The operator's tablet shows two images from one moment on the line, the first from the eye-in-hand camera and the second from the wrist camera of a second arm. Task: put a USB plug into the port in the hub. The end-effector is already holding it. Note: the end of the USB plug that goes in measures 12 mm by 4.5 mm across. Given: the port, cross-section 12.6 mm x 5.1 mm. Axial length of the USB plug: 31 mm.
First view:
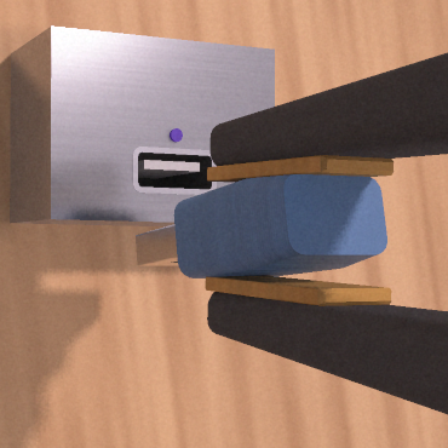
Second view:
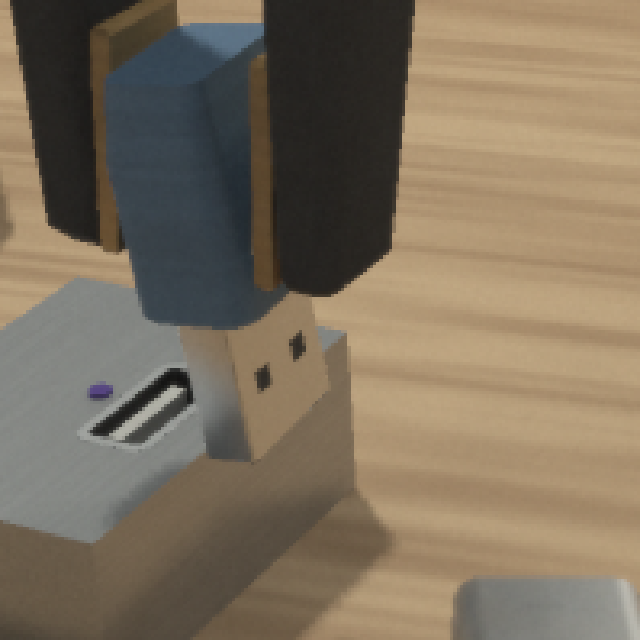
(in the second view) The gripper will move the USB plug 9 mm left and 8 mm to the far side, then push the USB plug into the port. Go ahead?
No. Tilt the USB plug's tail end 8° right, pivoting on its tip. Then make that move, and push it straight in.
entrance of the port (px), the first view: [175, 171]
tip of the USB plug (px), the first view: [173, 250]
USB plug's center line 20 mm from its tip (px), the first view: [265, 230]
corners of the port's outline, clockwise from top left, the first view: [138, 152], [211, 156], [211, 189], [138, 186]
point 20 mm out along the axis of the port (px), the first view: [274, 153]
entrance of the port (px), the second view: [155, 406]
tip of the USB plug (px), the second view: [270, 424]
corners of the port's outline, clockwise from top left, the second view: [85, 434], [171, 367], [223, 379], [139, 446]
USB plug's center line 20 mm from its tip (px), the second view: [218, 190]
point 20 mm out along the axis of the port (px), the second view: [134, 176]
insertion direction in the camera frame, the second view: [0.03, 0.89, 0.46]
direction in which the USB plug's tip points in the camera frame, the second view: [0.16, 0.88, 0.45]
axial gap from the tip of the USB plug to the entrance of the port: 2 mm
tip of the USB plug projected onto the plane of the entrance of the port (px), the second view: [271, 443]
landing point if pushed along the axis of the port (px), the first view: [166, 250]
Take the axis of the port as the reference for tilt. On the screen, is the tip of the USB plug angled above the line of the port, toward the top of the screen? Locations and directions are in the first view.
No
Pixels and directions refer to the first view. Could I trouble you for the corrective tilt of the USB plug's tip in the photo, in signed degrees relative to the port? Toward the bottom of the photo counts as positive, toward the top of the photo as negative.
-7°
